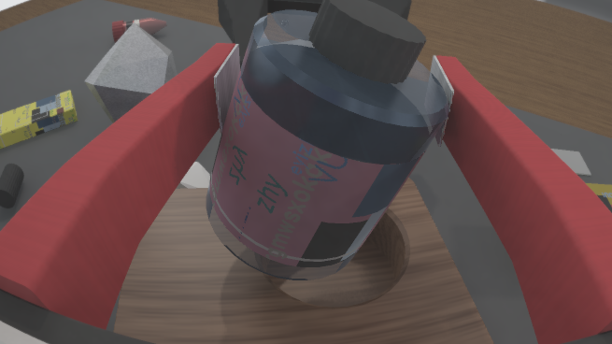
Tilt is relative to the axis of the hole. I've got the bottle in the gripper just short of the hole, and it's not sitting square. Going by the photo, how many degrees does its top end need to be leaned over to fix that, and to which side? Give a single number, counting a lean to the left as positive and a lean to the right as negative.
19.1°

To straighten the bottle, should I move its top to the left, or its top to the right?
Top to the left

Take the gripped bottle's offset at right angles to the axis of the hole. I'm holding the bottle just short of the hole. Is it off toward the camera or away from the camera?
It's off toward the camera.

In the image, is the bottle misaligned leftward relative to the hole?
Yes

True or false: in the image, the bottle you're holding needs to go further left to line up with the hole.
False

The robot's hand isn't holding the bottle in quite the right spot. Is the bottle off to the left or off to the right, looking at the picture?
It's off to the left.
